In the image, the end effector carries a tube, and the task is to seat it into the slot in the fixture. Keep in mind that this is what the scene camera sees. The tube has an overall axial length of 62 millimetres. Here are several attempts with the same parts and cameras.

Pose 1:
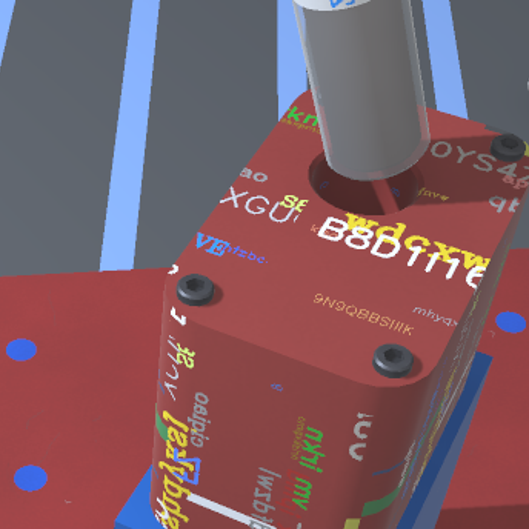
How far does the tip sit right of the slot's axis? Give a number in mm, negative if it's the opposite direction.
1.0
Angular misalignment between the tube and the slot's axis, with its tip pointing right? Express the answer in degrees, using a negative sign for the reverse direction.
17.9
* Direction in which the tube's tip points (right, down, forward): [0.31, 0.65, 0.70]

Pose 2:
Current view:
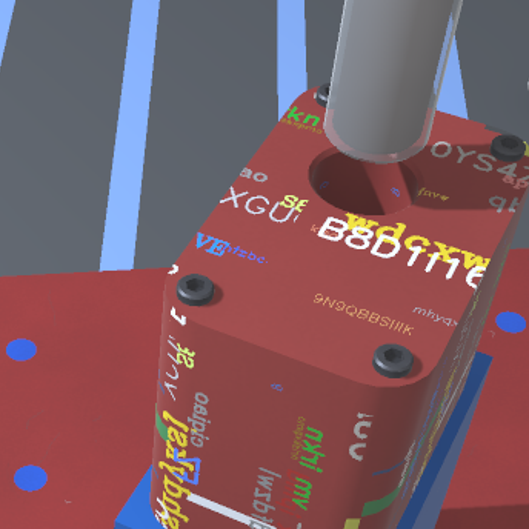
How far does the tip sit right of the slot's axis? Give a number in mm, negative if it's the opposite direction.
0.0
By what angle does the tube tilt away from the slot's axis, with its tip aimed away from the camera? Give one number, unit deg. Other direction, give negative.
0.0
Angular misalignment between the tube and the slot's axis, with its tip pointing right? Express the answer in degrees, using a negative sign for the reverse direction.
0.0
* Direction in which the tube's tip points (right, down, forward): [0.01, 0.64, 0.77]

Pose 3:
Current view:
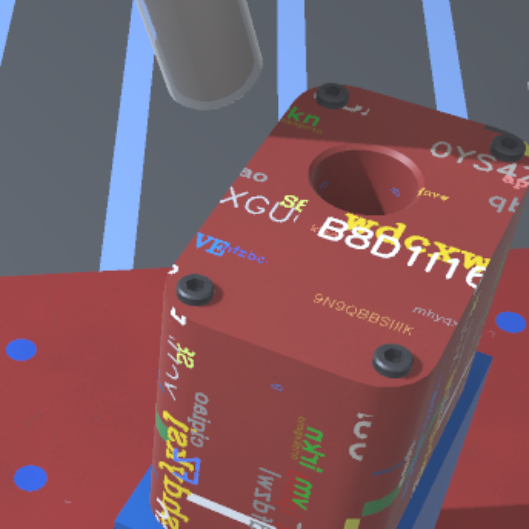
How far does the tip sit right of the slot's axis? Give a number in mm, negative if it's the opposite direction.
-26.3
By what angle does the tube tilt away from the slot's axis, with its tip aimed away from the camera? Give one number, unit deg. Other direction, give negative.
11.8
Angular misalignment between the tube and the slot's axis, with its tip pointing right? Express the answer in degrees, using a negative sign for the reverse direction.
16.6
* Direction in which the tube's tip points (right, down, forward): [0.32, 0.50, 0.81]

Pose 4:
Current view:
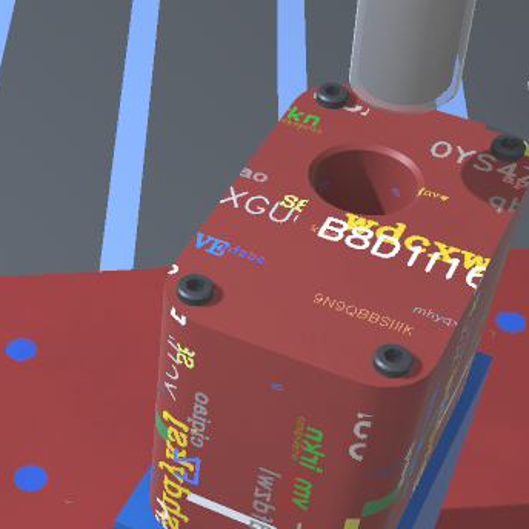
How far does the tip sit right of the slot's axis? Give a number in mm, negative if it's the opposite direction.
2.6
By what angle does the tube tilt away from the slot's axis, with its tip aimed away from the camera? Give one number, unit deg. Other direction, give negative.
-0.4
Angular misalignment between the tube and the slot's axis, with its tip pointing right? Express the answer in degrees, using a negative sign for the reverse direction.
3.3
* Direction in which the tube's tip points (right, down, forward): [0.06, 0.66, 0.75]

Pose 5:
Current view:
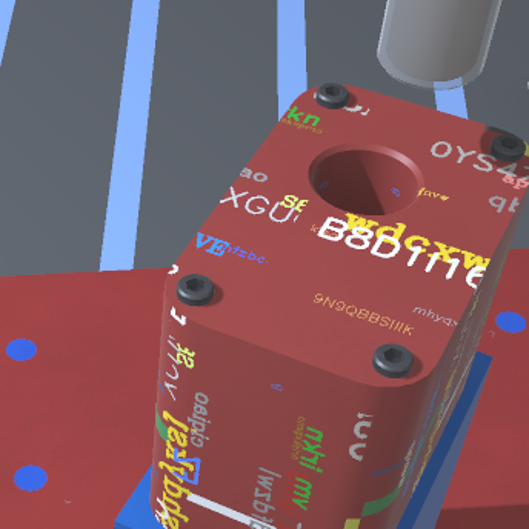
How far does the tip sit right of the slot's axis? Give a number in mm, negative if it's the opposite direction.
5.6
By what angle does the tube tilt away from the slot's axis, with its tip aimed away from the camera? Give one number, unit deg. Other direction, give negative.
0.0
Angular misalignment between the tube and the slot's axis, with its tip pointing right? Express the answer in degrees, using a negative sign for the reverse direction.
0.0
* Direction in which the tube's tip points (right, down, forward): [0.01, 0.64, 0.77]

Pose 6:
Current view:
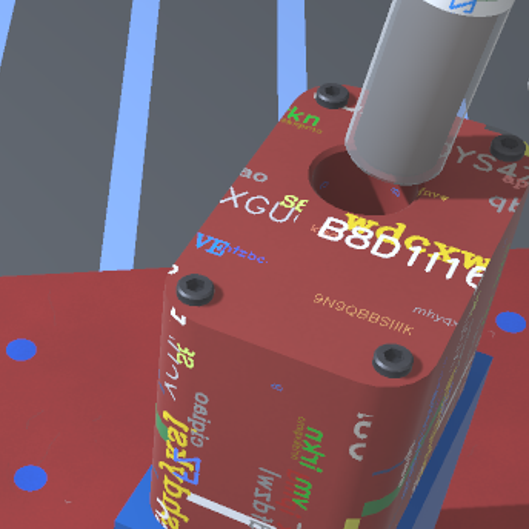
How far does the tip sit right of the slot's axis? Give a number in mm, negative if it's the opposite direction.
3.3
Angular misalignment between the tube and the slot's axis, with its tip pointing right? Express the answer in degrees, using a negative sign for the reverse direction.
-7.1
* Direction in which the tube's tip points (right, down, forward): [-0.12, 0.62, 0.77]

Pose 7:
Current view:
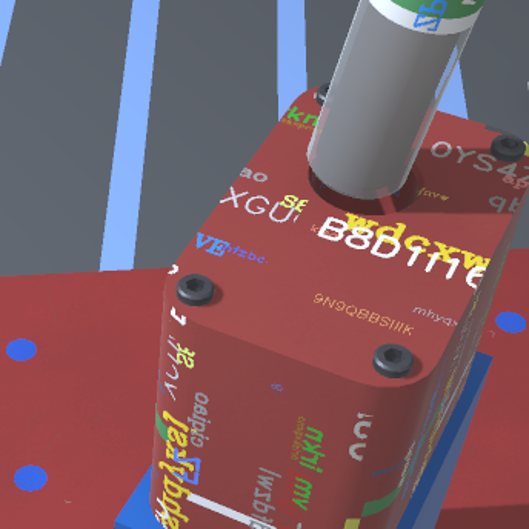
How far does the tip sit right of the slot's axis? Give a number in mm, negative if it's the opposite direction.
-2.0
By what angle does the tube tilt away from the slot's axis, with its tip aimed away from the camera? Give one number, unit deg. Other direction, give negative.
0.2
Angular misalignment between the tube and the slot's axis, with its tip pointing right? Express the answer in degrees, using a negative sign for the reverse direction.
-8.5
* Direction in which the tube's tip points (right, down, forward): [-0.14, 0.60, 0.79]

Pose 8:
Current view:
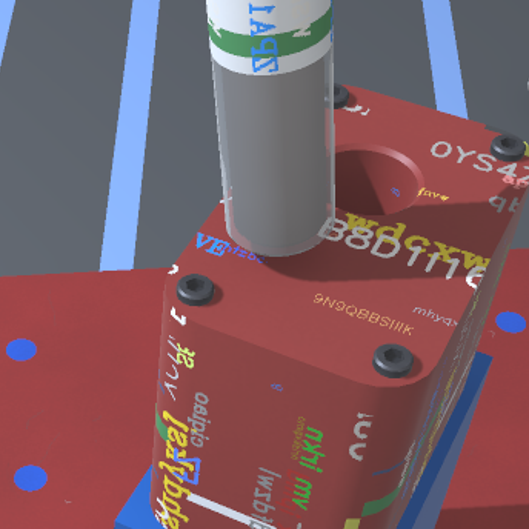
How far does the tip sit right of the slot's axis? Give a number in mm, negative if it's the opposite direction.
-11.5
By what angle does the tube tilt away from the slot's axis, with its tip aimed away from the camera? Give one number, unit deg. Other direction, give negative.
-1.2
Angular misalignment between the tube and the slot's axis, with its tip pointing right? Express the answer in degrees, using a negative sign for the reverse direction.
9.2
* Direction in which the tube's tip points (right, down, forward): [0.16, 0.68, 0.72]
